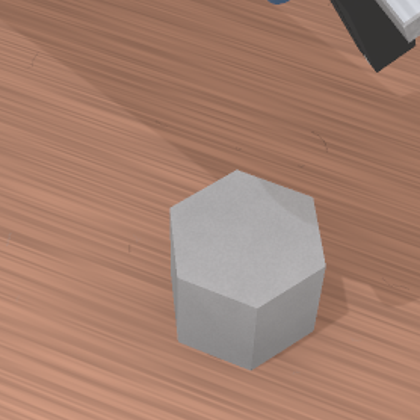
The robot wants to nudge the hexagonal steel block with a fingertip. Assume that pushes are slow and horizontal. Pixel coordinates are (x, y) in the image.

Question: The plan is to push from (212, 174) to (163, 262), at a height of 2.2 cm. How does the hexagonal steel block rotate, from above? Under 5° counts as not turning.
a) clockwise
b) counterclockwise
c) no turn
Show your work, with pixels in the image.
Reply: In the image, it goes mostly down.
The center of mass is at (243, 271). Projected to the push's height, it's at (244, 263).
The push's line passes left of the center of mass.
Pushing down, left of the center of mass, turns it counterclockwise.
Answer: b
